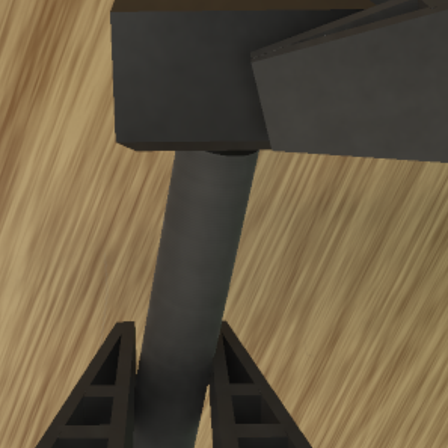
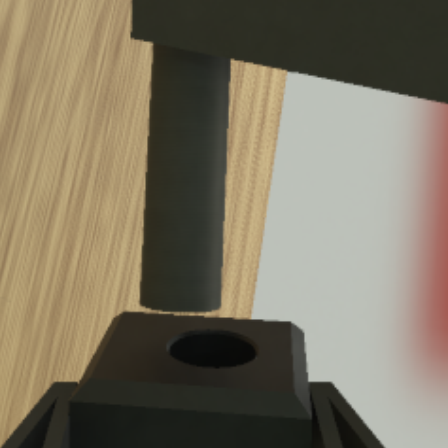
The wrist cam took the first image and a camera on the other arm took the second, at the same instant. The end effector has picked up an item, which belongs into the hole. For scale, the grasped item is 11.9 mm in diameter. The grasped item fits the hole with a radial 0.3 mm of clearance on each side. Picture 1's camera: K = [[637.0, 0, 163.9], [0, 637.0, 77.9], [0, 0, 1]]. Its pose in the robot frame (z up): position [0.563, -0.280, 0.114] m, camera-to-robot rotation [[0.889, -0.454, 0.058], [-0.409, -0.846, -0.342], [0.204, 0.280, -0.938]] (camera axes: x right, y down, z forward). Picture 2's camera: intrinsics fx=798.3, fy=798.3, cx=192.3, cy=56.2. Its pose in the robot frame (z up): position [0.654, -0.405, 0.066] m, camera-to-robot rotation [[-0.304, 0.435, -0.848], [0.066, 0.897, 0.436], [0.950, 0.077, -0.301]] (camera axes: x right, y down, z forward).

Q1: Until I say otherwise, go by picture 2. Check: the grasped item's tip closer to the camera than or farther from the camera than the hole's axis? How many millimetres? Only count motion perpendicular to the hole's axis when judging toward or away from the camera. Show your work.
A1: Picture 2: leading end at (180, 304), hole at (212, 347)
Picture 1: leading end at (219, 137), hole at (228, 113)
Let g be the gap along the axis, d the offset away from picture 2's camera, and s the offset to the right in picture 2
s ≈ -4.9 mm
In picture 2 it looks 5.7 mm out along the axis: 0.92 g + 0.39 d + 0.01 s = 5.7
In picture 1 it looks -1.3 mm across the axis (right is positive): -1.0 d + 0.01 s = -1.3
Solving: g = 5.7 mm, d = 1.3 mm
Answer: Farther, 1.3 mm

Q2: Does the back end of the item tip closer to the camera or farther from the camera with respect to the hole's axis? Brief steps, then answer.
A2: If it were straight, the item would be seen about 70° from end-on
It's seen about 79° from end-on
Its back end leans 79 - 70 = 9° farther from the camera, so its leading end points closer to the camera
Answer: Farther
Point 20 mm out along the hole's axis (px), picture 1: (225, 242)
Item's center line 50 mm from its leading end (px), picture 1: (167, 405)
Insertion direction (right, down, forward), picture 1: [-0.01, -0.95, -0.32]
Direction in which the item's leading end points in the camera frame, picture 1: [0.15, -0.94, -0.32]
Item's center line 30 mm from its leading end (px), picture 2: (189, 99)
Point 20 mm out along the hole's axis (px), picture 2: (216, 210)
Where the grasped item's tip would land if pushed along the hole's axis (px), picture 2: (179, 343)
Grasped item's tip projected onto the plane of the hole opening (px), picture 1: (220, 100)

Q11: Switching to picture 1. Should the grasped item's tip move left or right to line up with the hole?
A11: Right

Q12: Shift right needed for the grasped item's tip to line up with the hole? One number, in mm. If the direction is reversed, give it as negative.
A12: 1.2
